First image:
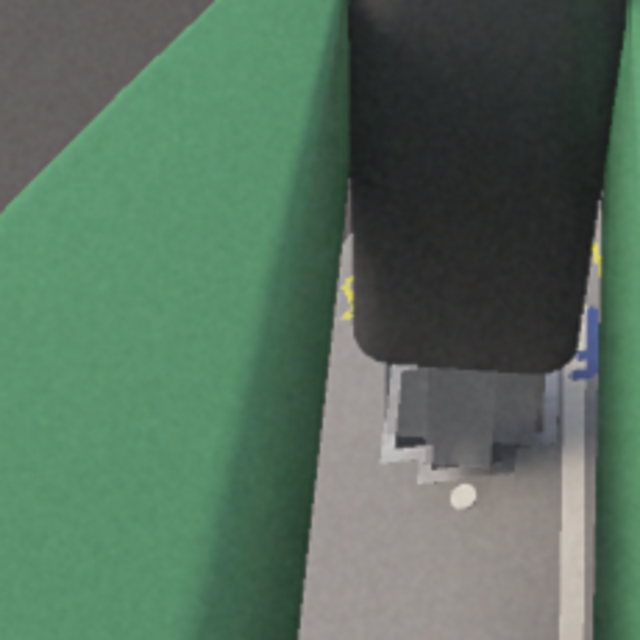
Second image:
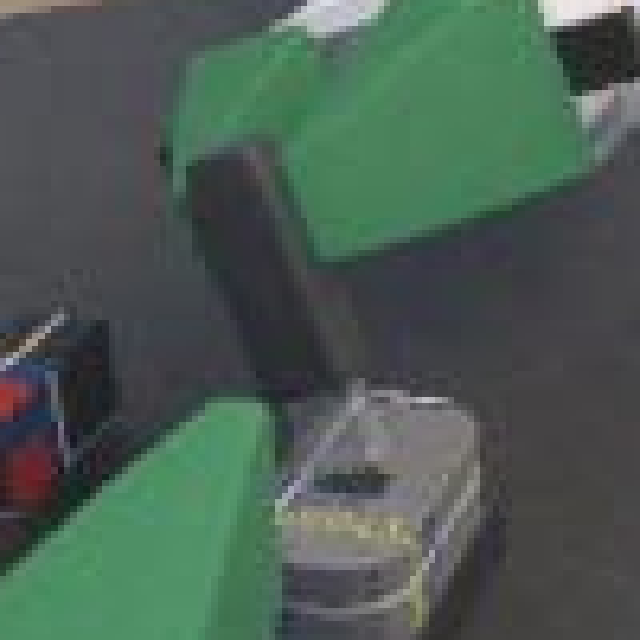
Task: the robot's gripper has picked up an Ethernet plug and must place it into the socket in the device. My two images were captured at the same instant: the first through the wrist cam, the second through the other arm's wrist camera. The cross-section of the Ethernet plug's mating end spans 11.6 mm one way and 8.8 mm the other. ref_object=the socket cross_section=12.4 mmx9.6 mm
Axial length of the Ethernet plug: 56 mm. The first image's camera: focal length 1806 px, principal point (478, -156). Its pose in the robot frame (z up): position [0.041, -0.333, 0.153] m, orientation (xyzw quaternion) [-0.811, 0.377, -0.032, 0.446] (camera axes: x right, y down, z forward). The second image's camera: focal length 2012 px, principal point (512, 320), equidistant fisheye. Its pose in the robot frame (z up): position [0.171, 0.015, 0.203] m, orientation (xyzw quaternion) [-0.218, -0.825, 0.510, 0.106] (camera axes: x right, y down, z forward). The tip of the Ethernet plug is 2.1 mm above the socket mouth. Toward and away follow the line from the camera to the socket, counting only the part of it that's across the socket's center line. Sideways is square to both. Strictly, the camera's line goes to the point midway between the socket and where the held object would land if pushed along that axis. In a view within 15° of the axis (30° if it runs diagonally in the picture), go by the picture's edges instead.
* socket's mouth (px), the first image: (470, 400)
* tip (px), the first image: (461, 403)
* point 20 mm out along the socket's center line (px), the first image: (393, 248)
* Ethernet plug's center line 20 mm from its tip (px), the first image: (470, 260)
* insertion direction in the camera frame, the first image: [0.28, 0.75, 0.60]
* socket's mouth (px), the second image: (351, 482)
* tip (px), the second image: (354, 465)
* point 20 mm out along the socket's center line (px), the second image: (340, 374)
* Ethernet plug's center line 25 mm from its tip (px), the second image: (297, 327)
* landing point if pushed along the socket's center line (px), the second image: (355, 477)
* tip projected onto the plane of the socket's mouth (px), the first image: (469, 418)
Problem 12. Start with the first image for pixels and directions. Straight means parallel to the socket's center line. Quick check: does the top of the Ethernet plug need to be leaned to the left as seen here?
Yes.
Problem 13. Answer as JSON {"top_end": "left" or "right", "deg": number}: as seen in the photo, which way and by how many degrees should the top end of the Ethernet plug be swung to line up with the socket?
{"top_end": "left", "deg": 15}
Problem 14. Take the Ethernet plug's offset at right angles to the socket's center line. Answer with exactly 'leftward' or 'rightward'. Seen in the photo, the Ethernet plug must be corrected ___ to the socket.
rightward
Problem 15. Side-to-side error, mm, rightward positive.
-0.8 mm
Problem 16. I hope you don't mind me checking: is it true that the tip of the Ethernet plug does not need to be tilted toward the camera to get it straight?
No
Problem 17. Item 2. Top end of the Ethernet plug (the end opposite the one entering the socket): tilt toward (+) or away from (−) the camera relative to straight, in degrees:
12°
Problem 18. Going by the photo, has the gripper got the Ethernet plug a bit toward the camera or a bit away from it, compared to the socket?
A bit toward the camera, 1.4 mm.
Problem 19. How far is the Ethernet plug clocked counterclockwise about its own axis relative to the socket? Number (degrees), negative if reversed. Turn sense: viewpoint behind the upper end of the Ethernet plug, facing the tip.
-1
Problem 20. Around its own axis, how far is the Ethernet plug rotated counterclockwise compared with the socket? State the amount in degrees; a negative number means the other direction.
-1
